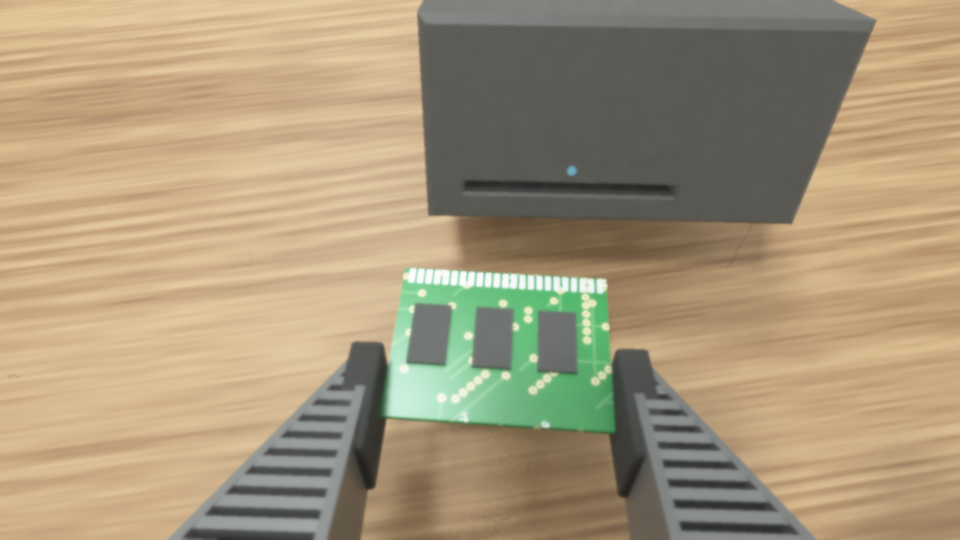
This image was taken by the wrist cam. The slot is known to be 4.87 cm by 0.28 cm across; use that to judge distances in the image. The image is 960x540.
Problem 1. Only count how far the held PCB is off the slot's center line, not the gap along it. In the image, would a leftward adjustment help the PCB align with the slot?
No
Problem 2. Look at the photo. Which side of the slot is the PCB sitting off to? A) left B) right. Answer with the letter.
A
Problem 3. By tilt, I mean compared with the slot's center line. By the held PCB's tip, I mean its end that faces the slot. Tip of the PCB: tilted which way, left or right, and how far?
5° to the right
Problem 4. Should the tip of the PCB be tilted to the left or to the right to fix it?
The tip should be tilted to the left.
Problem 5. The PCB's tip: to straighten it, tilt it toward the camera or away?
Away, by 20°.
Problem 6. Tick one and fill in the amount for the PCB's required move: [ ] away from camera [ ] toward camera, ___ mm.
Toward camera, 15.6 mm
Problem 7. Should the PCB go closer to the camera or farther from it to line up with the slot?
Closer
